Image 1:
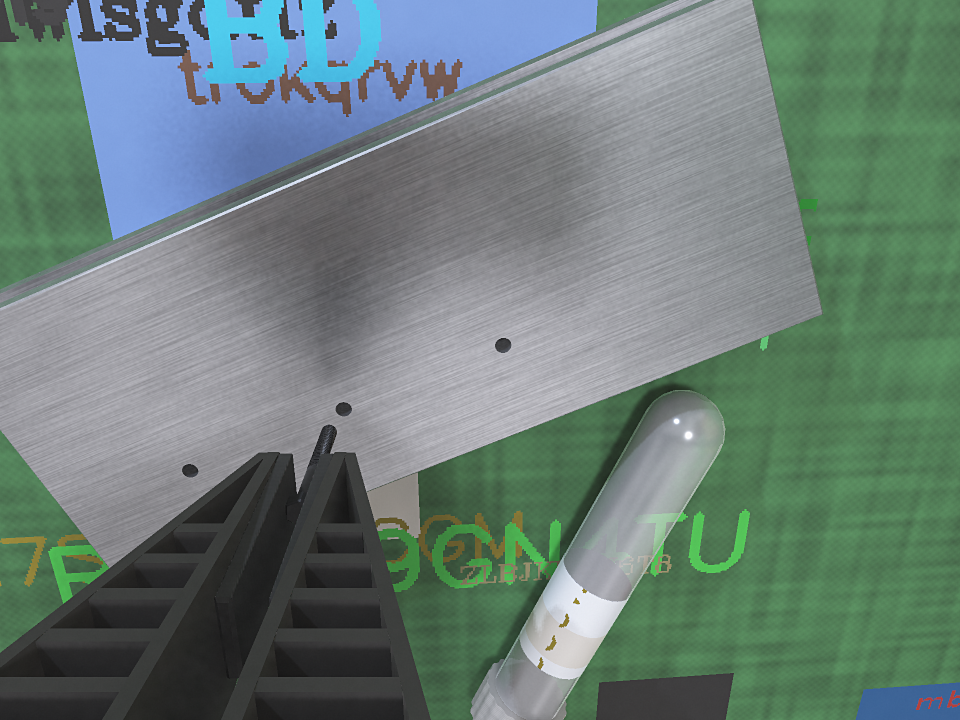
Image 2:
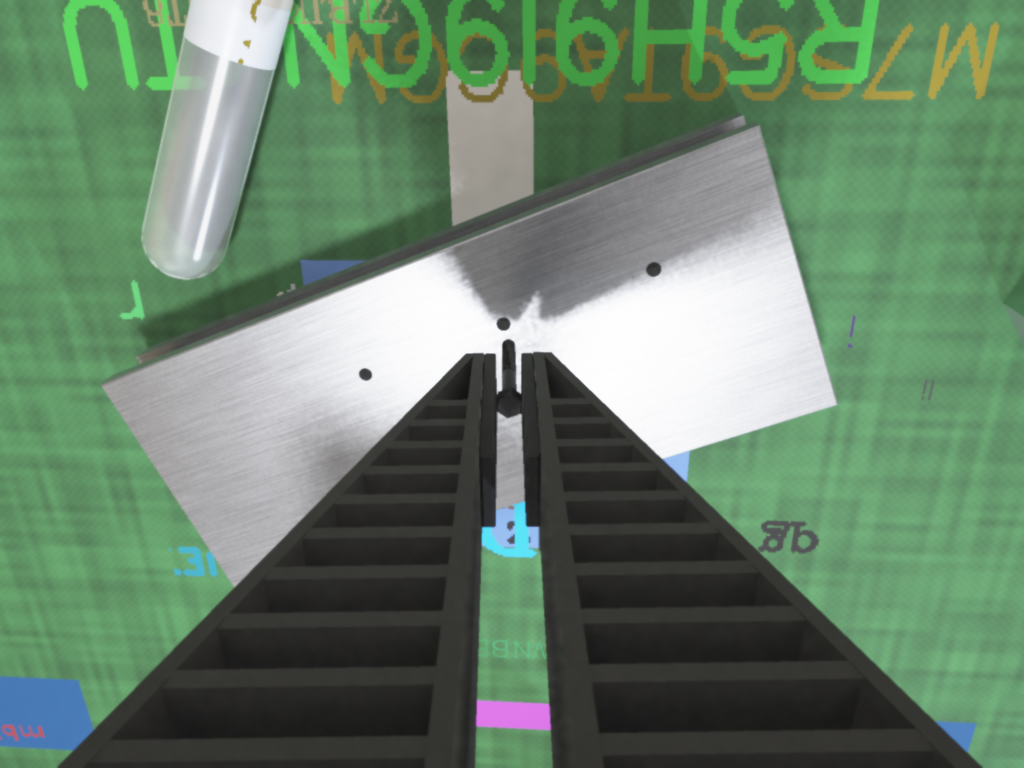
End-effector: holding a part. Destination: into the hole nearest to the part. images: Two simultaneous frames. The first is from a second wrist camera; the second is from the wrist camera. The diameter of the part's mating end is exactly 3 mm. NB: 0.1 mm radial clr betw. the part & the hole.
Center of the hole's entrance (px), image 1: (343, 409)
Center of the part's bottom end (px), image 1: (329, 431)
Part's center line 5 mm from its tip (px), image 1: (324, 444)
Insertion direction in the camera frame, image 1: [-0.08, -0.43, 0.90]
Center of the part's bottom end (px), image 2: (508, 345)
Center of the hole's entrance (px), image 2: (503, 324)
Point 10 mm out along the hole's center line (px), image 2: (499, 340)
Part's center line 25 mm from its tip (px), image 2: (509, 399)
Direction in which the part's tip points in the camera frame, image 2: [-0.01, -0.44, 0.90]
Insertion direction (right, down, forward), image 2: [0.08, -0.41, 0.91]
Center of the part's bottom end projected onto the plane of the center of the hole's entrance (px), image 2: (512, 328)
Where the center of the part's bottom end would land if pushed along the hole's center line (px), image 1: (333, 405)
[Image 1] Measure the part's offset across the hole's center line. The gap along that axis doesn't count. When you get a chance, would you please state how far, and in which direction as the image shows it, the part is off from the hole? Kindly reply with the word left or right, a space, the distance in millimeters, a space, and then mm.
left 2 mm
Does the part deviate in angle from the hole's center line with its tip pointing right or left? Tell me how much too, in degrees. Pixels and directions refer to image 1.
Right, 5 deg
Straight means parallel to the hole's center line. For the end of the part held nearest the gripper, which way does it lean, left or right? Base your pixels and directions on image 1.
left
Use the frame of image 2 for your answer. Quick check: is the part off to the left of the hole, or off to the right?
It's off to the right.
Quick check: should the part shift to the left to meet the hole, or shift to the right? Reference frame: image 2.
It should shift to the left.
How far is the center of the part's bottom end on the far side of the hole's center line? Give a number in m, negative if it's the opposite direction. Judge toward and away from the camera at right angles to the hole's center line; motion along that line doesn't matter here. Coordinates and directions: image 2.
0.000
